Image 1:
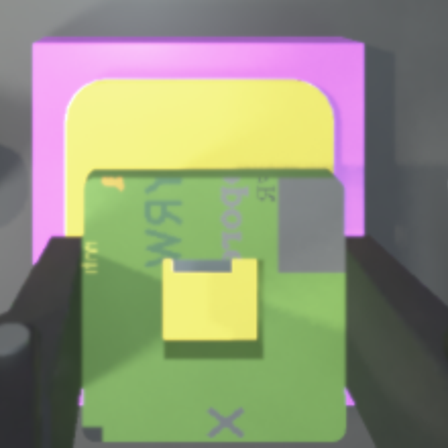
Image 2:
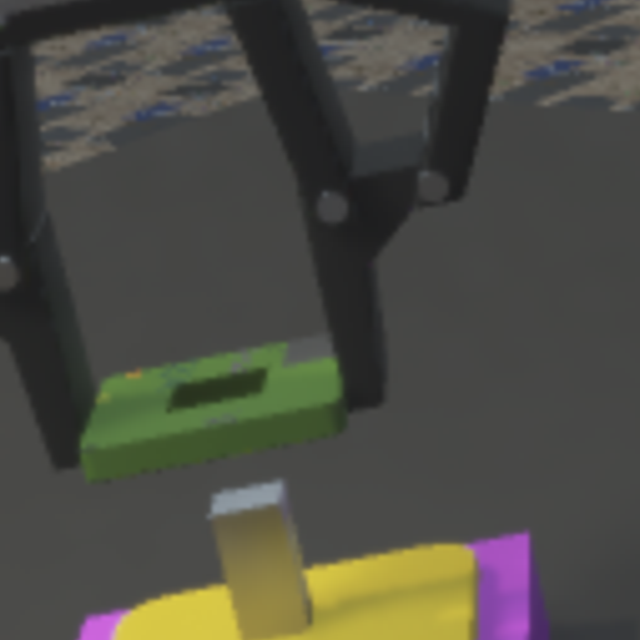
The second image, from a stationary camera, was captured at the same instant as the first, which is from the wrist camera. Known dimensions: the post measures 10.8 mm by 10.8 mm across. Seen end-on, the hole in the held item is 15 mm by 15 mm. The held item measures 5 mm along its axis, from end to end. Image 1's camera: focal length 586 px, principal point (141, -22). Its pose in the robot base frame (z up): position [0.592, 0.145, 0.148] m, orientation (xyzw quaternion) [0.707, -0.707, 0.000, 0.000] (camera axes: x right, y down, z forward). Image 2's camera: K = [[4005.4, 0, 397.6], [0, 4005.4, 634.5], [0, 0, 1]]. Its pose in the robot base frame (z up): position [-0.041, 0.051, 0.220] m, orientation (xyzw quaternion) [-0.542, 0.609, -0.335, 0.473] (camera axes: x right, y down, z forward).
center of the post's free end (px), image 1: (202, 243)
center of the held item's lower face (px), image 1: (209, 291)
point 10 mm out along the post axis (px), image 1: (208, 270)
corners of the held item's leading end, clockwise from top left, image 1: (85, 167), (333, 166), (334, 416), (85, 416)
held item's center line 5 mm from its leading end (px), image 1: (213, 309)
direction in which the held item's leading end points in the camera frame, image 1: [0.00, 0.01, 1.00]
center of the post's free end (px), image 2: (247, 498)
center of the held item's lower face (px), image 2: (225, 421)
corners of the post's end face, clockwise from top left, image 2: (215, 494), (283, 480), (279, 502), (210, 515)
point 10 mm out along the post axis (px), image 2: (232, 437)
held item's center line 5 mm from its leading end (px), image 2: (218, 390)
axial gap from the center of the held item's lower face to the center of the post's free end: 13 mm
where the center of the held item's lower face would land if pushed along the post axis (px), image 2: (245, 501)
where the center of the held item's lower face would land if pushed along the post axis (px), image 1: (201, 252)
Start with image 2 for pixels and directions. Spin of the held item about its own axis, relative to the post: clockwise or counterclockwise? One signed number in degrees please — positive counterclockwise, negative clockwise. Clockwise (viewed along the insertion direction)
0
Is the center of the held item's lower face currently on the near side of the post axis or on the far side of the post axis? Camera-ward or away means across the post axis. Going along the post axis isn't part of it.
near side
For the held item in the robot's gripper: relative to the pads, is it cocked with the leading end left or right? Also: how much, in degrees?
Can't tell exactly from this view: somewhere between 5 degrees left and 31 degrees right. I'd look again from closer, or from another side.
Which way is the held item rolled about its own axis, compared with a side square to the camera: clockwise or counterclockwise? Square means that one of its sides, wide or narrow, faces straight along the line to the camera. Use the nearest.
clockwise
